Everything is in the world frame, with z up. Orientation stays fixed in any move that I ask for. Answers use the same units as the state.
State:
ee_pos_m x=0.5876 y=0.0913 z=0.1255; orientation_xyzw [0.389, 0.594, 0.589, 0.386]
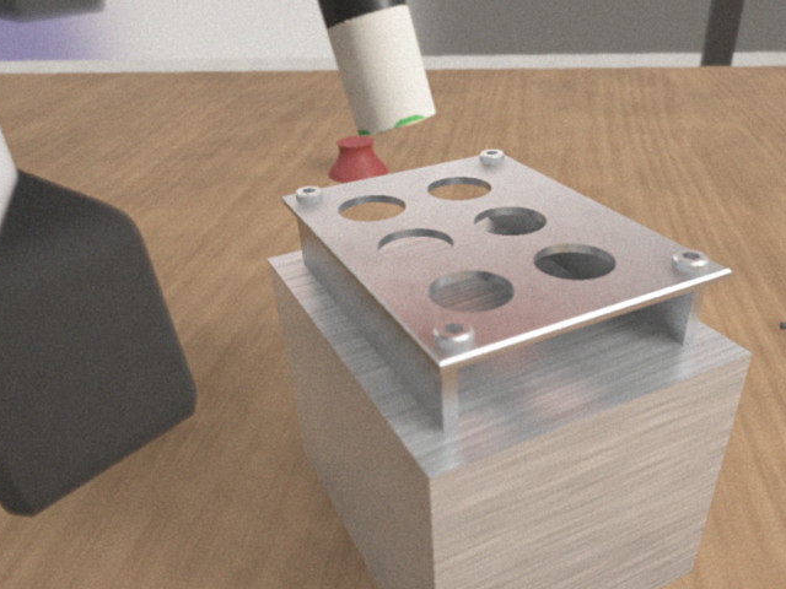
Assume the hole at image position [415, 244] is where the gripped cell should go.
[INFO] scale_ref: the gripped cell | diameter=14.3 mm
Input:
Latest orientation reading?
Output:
[0.389, 0.594, 0.589, 0.386]
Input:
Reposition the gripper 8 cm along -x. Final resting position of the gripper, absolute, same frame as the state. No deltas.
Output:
x=0.5076 y=0.0913 z=0.1255
